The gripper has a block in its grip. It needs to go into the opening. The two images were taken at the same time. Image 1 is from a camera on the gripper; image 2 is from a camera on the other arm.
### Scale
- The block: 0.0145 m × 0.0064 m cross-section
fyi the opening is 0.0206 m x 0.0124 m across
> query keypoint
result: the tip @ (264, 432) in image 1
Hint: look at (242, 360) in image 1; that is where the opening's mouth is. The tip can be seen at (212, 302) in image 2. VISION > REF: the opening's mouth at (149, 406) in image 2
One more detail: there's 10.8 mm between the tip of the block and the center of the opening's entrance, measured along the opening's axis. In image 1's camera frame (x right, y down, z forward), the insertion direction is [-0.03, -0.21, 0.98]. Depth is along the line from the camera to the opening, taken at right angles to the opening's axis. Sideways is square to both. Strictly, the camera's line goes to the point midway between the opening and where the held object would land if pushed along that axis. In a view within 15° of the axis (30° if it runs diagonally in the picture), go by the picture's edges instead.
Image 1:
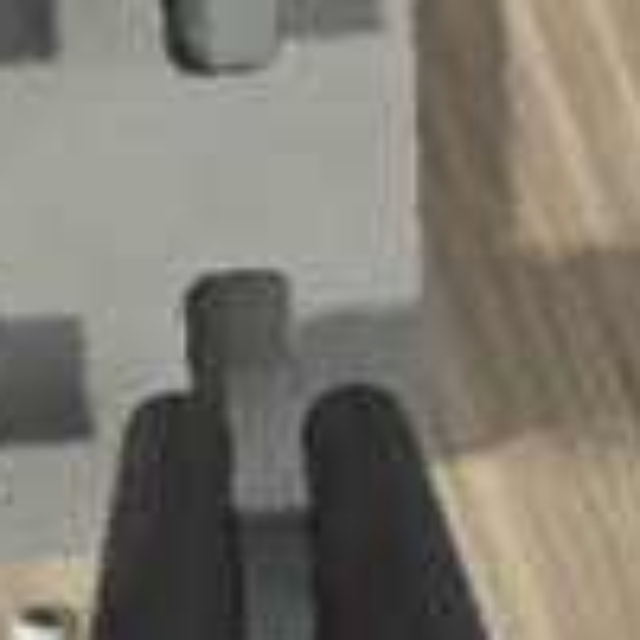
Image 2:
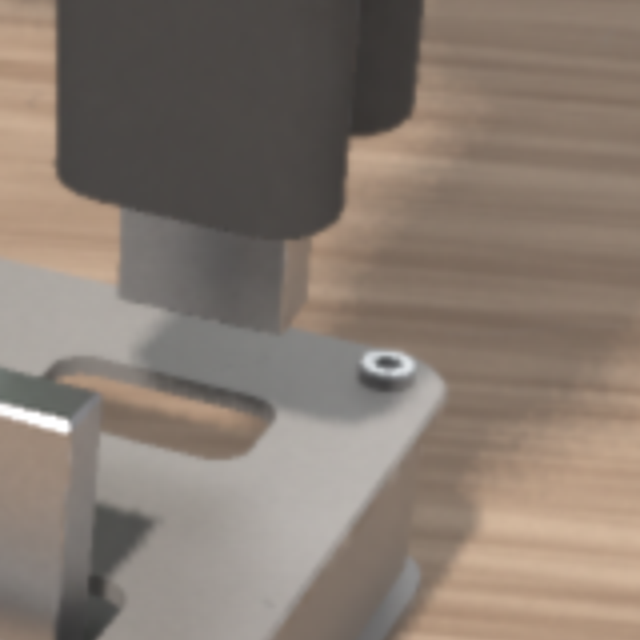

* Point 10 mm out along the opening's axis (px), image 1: (256, 388)
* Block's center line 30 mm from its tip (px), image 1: (274, 552)
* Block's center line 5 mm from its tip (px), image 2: (214, 250)
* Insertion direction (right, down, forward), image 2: [-0.03, 0.83, 0.55]
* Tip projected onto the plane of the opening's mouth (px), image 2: (201, 417)
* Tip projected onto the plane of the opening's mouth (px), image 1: (249, 399)

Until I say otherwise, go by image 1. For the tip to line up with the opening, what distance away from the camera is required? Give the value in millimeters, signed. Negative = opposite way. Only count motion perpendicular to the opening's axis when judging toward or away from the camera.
-4

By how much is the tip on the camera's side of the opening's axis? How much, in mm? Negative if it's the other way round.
-4

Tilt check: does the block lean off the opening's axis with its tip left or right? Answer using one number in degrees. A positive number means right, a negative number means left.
+6

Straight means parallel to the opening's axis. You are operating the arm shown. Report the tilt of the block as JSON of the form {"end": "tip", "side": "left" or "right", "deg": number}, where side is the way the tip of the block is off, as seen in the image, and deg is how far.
{"end": "tip", "side": "right", "deg": 6}
